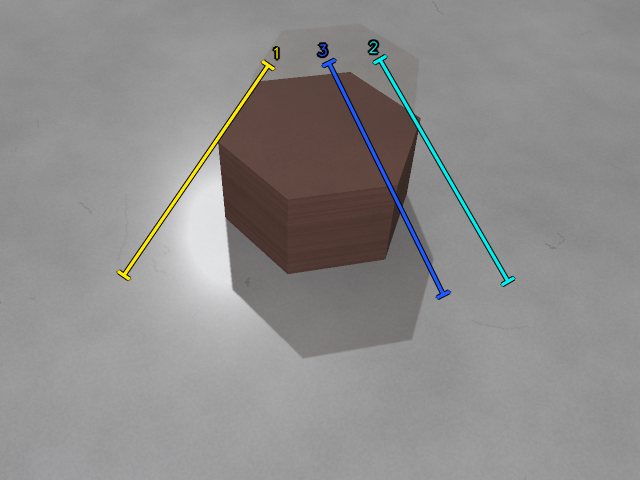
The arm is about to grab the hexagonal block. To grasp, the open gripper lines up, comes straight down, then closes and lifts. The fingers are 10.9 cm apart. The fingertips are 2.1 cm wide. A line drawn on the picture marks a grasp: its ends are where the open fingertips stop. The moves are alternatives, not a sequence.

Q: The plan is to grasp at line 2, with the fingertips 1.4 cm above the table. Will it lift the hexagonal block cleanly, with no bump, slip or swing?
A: No

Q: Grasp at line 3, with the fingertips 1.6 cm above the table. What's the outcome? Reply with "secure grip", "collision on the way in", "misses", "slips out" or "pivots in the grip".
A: secure grip
